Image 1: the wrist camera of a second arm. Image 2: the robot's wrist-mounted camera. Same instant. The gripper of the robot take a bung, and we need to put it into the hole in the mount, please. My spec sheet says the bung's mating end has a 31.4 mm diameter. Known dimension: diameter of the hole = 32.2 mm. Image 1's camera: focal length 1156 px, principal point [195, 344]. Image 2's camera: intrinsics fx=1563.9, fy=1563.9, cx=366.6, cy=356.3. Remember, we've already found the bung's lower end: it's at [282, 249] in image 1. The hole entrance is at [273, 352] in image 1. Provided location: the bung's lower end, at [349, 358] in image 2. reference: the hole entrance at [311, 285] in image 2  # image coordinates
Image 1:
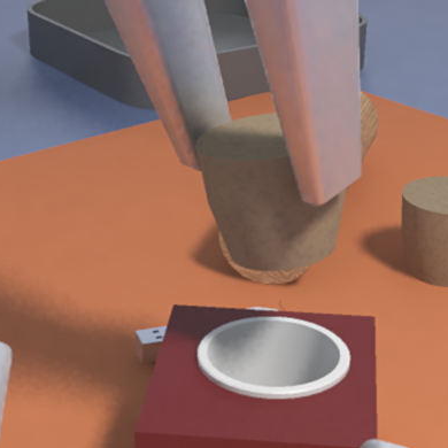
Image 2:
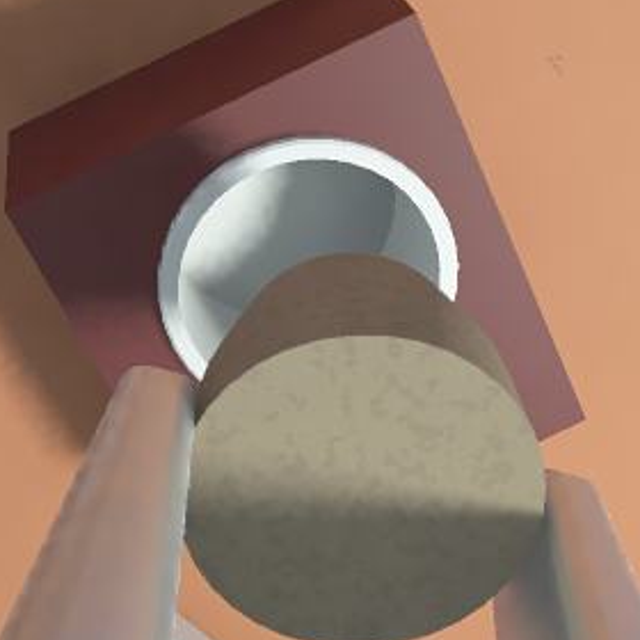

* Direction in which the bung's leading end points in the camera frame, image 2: [-0.05, -0.46, 0.89]
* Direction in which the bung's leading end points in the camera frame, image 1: [0.13, 0.88, 0.45]
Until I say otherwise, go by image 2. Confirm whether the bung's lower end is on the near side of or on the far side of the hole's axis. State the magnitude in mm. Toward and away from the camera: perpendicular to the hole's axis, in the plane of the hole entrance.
2.5 mm to the near side
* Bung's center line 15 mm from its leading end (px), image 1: [276, 188]
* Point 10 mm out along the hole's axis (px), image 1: [274, 315]
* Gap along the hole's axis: 26.2 mm
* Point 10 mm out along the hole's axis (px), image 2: [324, 319]
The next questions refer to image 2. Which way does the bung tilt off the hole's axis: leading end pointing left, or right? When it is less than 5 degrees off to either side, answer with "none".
Right
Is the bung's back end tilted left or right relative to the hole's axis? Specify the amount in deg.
8 degrees left
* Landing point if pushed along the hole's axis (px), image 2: [311, 265]
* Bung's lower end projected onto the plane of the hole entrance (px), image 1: [278, 347]
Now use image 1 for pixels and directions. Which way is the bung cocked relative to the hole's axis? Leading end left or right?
Right
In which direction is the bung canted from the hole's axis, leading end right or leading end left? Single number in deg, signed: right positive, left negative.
8
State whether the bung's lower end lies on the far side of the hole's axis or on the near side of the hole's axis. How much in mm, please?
2.4 mm to the far side
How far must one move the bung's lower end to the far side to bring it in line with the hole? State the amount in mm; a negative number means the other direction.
-2.4
